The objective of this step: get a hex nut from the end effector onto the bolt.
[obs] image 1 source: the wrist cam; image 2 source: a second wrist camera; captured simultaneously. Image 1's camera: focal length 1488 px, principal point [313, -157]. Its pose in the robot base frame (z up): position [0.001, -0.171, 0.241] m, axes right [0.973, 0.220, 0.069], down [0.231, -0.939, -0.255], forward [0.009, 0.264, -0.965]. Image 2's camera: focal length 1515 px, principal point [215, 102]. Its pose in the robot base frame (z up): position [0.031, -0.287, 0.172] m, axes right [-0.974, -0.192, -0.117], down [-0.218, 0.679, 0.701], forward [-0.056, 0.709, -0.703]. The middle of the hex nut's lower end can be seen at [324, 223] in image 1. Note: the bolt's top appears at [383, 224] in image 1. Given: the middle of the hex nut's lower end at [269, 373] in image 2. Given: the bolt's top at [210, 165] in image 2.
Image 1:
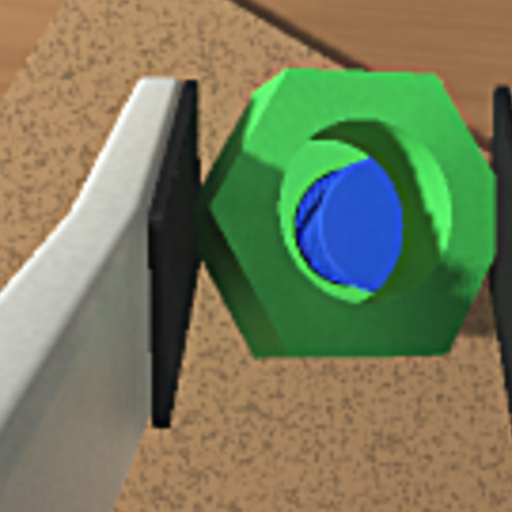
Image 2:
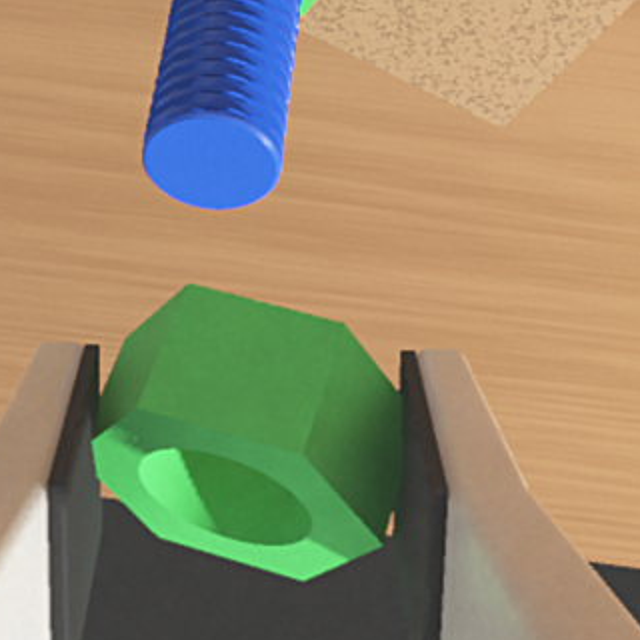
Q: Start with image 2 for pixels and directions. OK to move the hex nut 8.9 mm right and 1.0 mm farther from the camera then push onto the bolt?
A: No. That move goes the wrong way. Tilt the hex nut's rear end 11.6° right and 6.2° closer to the camera, pivoting on its leading end. Shift the hex nut 8.9 mm left and 1.0 mm farther from the camera. Then slide it straight on.
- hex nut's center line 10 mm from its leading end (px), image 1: [354, 213]
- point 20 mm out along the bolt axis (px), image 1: [404, 223]
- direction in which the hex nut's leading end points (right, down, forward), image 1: [-0.28, 0.33, 0.90]
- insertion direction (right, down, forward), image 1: [-0.07, 0.25, 0.96]
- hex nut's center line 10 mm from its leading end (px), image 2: [237, 464]
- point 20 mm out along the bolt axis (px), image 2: [186, 311]
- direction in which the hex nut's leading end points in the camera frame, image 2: [0.32, -0.73, 0.60]
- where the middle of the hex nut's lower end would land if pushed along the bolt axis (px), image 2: [292, 170]
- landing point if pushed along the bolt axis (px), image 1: [307, 225]

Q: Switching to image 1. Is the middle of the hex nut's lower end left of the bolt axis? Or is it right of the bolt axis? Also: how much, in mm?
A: 9.0 mm left

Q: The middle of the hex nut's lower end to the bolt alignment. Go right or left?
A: right
